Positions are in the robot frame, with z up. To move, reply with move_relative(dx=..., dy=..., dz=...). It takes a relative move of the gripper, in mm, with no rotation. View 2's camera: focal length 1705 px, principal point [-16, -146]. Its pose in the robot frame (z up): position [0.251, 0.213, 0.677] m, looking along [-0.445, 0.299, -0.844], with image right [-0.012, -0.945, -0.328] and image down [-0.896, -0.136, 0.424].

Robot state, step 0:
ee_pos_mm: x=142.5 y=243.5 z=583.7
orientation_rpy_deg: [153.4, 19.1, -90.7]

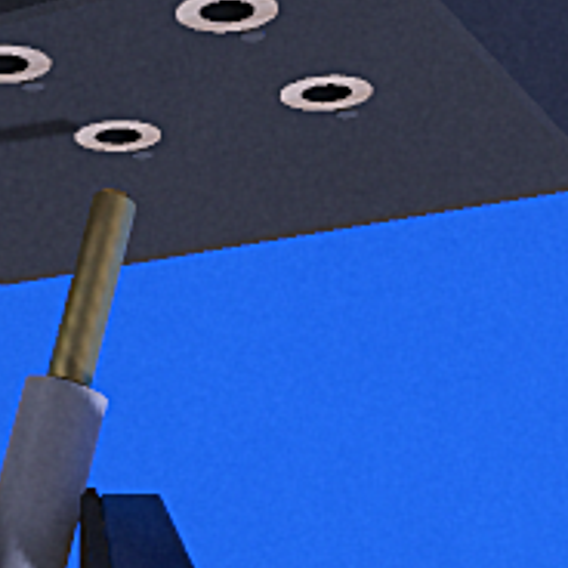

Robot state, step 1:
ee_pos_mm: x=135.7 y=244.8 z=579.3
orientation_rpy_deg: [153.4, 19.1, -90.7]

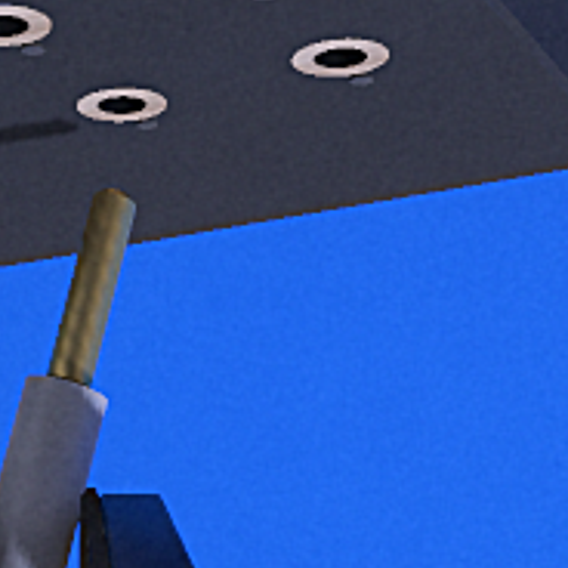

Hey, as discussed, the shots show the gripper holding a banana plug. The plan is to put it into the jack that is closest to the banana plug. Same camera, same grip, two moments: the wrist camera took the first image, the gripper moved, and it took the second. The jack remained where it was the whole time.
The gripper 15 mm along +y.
move_relative(dx=0.0, dy=15.0, dz=0.0)
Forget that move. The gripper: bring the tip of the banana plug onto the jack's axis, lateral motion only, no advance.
move_relative(dx=2.3, dy=-1.1, dz=1.3)
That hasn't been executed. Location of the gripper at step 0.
x=142.5 y=243.5 z=583.7
